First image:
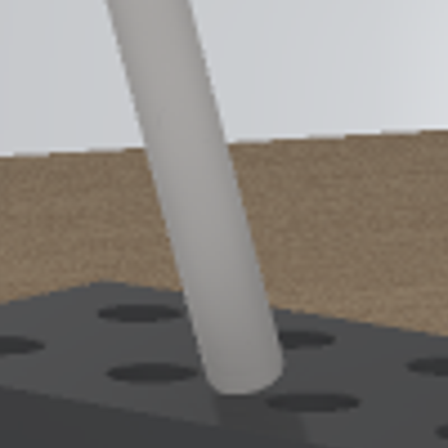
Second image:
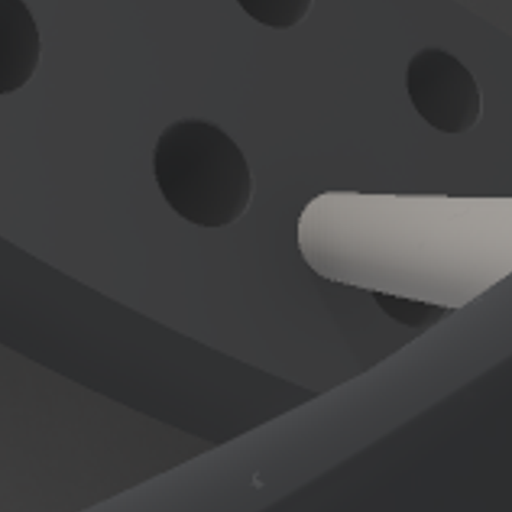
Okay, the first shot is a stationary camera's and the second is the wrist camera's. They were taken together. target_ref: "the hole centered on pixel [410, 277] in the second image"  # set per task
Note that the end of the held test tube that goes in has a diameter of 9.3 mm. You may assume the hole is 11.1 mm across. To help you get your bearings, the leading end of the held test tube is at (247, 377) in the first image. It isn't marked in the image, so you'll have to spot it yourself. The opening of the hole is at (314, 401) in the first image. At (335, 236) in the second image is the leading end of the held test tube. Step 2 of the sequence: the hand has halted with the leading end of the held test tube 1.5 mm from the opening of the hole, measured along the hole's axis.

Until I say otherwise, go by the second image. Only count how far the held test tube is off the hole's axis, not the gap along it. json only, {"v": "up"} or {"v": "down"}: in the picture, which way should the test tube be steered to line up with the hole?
{"v": "down"}
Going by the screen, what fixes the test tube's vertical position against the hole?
Bring it lower
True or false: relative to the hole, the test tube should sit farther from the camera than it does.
True
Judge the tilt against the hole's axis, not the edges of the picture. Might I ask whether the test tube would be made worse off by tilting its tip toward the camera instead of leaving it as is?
No
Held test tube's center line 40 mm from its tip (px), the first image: (167, 76)
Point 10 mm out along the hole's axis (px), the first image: (313, 318)
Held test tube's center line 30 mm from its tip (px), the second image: (457, 252)
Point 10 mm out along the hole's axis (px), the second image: (455, 254)
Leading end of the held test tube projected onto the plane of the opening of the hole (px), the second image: (329, 240)
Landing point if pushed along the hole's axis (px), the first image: (247, 389)
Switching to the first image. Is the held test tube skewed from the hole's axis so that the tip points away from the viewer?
Yes
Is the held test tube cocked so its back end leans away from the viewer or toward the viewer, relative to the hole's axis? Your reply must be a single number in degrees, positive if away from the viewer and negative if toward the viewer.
-15
